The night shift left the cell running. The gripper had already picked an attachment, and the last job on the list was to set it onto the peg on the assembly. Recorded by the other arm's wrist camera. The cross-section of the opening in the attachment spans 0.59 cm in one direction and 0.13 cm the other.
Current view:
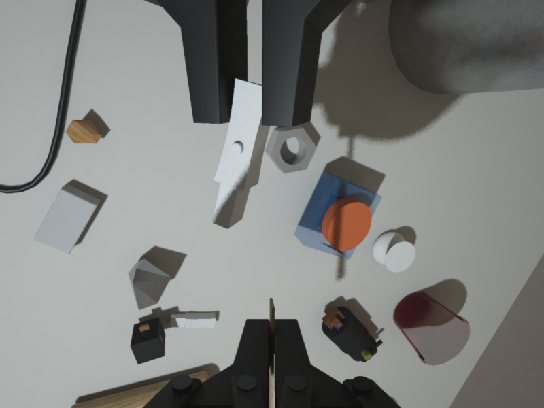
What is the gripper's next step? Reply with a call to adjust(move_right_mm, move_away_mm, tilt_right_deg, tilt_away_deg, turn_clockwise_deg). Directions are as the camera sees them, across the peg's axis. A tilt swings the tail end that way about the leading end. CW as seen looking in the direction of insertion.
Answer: adjust(13.1, -1.7, -14, 3, -27)

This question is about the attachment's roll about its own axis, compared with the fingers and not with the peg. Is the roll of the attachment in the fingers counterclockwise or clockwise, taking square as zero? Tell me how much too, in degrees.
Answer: 0°

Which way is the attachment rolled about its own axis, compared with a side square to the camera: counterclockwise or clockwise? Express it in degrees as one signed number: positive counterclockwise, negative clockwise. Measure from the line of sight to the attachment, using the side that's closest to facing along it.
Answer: -21

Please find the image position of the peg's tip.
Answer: [272, 302]

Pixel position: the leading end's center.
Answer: [227, 221]

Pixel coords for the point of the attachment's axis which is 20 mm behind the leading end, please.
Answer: [243, 154]

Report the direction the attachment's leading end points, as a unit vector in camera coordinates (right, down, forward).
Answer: [-0.25, 0.91, 0.34]

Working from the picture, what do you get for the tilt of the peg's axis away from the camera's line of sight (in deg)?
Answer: 56

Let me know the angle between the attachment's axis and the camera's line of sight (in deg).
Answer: 66

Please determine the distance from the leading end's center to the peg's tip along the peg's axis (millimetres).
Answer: 26.3

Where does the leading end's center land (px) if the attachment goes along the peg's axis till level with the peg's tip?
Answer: [229, 300]

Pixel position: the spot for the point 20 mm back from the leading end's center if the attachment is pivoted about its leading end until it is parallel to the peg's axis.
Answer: [225, 151]
